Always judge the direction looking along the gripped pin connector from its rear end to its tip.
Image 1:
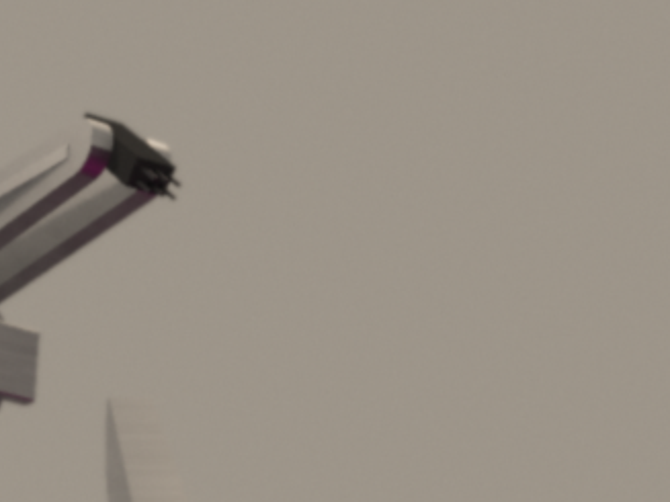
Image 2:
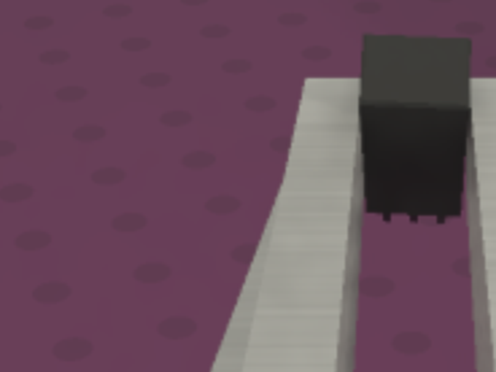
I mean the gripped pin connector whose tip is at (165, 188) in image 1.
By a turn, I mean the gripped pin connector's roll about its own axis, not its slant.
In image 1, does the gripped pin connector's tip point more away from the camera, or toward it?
Toward
